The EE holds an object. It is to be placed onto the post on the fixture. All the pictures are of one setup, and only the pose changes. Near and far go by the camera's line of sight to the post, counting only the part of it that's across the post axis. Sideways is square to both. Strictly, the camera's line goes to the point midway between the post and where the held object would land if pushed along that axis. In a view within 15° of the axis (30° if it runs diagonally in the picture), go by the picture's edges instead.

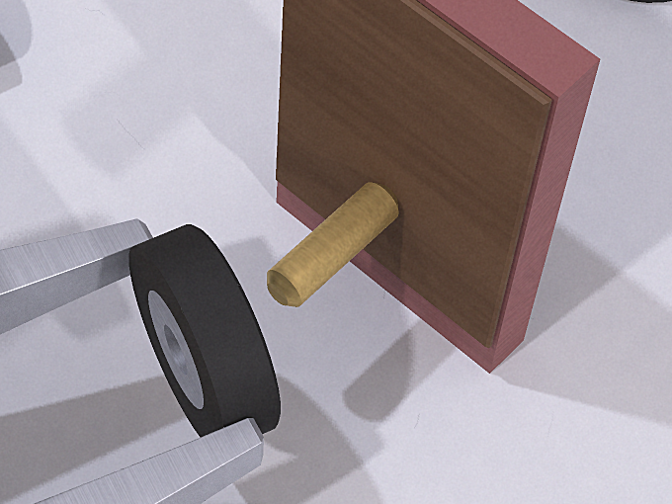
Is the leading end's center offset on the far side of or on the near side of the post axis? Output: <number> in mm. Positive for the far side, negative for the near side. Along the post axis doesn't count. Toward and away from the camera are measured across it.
-3

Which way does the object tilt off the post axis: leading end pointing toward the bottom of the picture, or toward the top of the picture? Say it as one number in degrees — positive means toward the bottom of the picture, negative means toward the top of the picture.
+18.4

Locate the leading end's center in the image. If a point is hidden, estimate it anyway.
(232, 325)

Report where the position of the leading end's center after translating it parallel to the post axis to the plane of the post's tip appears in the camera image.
(277, 285)

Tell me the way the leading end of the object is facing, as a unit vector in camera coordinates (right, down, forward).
[0.89, -0.37, 0.25]

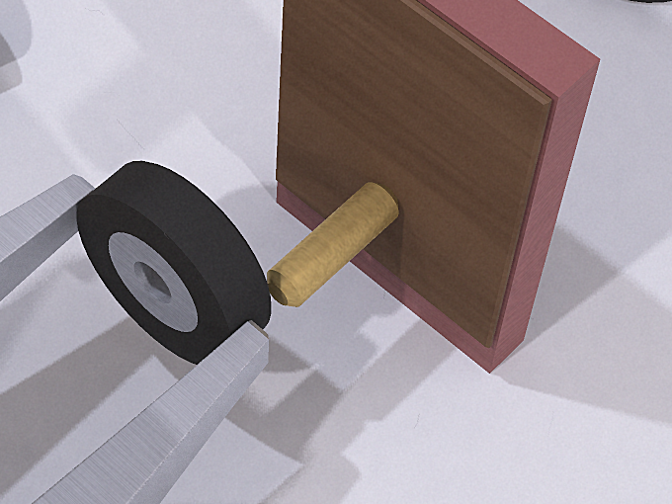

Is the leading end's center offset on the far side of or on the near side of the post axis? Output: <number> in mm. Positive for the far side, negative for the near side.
+8

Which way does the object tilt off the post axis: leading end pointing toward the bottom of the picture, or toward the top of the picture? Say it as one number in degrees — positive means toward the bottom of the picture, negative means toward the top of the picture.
+0.2

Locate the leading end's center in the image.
(195, 246)

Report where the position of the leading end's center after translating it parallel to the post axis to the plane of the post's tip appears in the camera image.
(206, 236)

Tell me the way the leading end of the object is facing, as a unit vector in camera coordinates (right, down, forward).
[0.68, -0.60, 0.42]

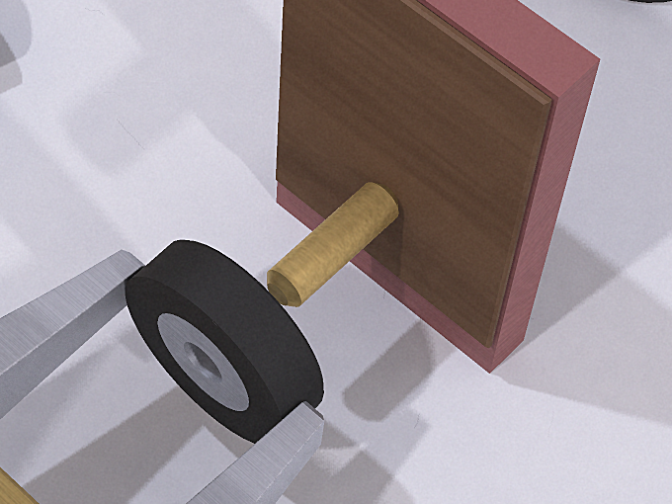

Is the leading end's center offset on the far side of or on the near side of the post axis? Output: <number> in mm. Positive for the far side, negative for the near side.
+1

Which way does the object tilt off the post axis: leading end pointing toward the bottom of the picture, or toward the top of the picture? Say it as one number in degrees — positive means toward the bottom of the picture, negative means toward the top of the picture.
-0.5

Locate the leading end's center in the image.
(245, 323)

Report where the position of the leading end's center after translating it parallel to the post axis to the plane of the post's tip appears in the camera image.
(275, 296)

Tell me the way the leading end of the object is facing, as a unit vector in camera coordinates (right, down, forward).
[0.69, -0.62, 0.37]

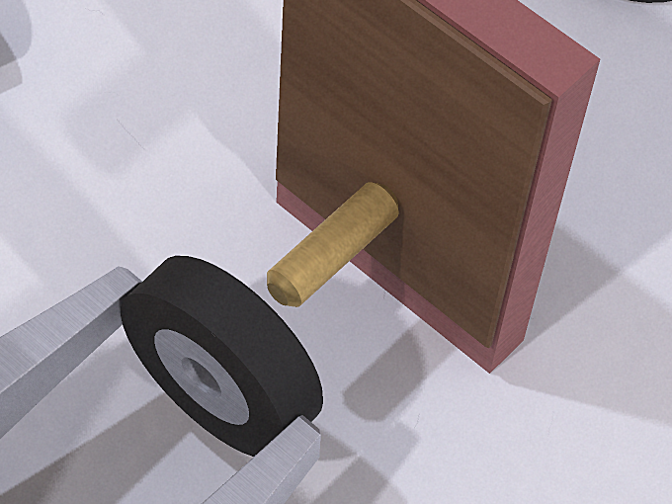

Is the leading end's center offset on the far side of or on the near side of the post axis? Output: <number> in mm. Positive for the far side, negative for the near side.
+5

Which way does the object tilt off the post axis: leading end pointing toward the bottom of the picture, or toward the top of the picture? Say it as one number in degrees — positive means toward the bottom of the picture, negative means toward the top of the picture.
-2.5

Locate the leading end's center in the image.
(242, 336)

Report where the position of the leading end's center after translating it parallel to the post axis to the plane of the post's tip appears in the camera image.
(276, 305)

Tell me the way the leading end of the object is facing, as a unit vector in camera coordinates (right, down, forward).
[0.65, -0.64, 0.41]

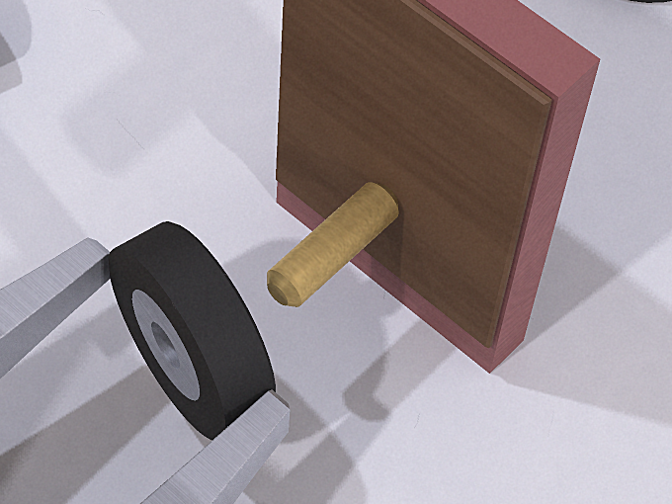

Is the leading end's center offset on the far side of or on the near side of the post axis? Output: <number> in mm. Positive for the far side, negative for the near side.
+6

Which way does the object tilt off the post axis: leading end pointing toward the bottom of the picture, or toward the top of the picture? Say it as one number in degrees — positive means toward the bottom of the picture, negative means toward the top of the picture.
+11.9

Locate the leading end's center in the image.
(217, 316)

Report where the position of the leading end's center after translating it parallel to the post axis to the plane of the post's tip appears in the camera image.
(254, 283)

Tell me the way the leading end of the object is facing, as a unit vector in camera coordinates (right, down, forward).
[0.83, -0.46, 0.31]

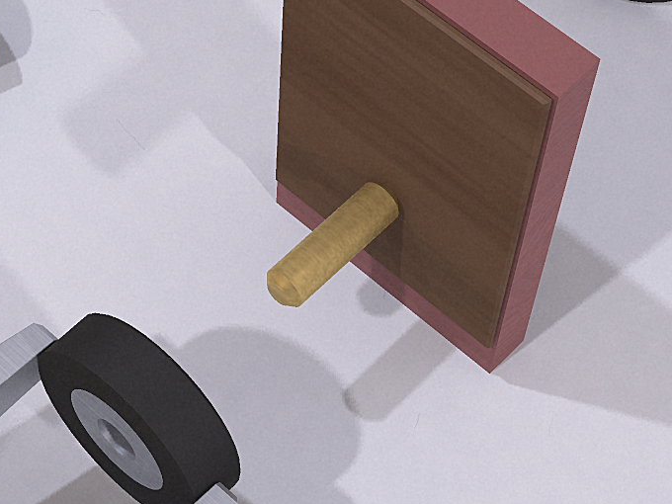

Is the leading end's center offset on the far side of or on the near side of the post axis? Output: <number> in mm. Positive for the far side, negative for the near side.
0

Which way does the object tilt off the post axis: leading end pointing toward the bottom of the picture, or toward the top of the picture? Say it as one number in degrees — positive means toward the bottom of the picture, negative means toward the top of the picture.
0.0

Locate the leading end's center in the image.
(161, 398)

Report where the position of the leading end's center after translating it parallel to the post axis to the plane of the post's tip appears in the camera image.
(277, 294)

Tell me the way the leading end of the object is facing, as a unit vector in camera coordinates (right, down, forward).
[0.69, -0.61, 0.39]

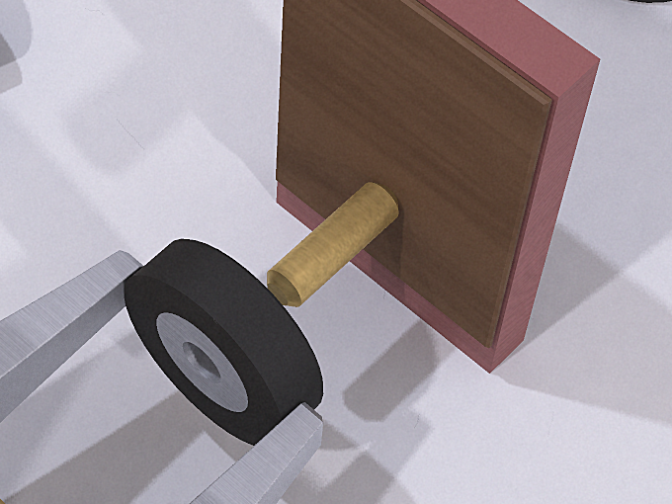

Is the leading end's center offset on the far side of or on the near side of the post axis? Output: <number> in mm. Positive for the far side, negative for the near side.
0

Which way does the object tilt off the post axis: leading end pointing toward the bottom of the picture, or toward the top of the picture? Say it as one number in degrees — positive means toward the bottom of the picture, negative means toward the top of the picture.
0.0

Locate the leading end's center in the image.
(245, 323)

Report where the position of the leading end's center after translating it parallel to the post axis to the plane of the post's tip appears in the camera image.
(277, 294)

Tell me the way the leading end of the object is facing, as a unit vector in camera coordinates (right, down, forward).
[0.69, -0.61, 0.39]

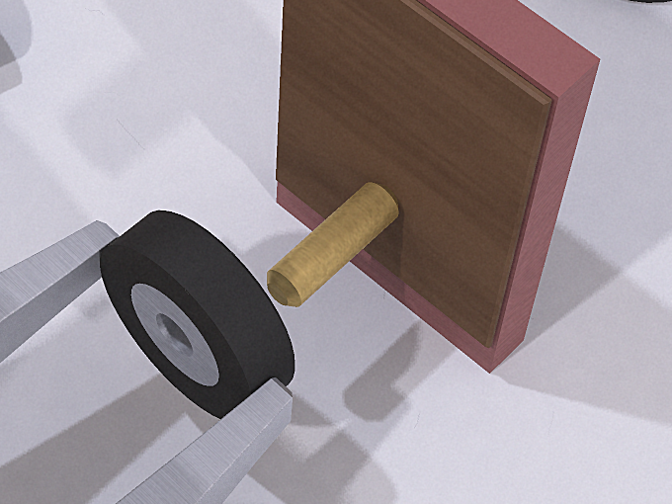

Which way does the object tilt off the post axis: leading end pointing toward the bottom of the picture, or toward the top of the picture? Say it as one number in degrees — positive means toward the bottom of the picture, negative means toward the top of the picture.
+2.1

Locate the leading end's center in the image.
(219, 297)

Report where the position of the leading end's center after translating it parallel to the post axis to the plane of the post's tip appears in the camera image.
(254, 266)

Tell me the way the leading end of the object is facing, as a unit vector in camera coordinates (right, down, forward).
[0.71, -0.59, 0.38]
